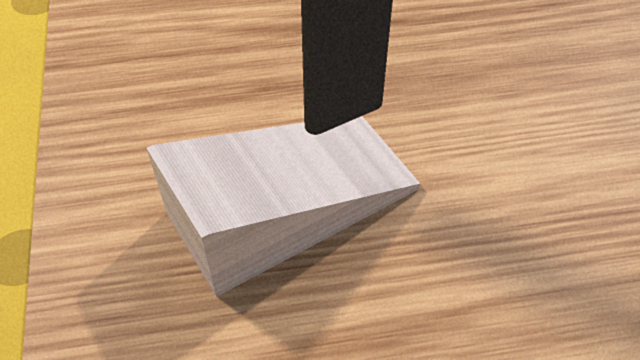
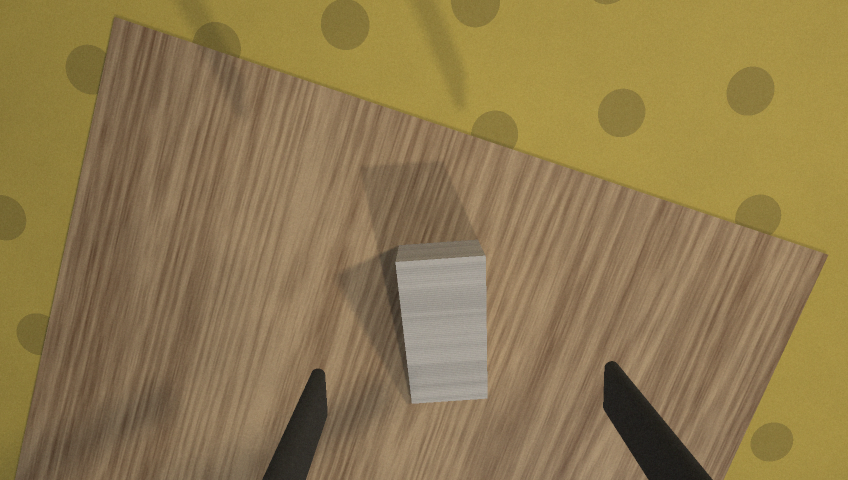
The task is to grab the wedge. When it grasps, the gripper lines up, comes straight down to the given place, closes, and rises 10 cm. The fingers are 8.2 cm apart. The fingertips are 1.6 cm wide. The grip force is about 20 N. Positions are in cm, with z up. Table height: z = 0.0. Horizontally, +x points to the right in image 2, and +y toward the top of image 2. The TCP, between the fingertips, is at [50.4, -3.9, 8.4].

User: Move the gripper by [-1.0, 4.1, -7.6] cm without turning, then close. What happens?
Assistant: The fingers miss it, and close on air.

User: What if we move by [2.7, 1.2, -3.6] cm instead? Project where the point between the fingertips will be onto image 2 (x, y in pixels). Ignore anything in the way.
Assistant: [534, 311]

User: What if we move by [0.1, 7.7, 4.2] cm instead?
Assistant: [488, 124]

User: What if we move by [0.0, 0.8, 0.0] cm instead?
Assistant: [465, 363]

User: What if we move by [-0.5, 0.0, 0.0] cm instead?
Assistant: [449, 389]

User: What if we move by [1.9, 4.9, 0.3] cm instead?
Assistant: [537, 229]

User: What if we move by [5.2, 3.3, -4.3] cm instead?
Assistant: [601, 250]
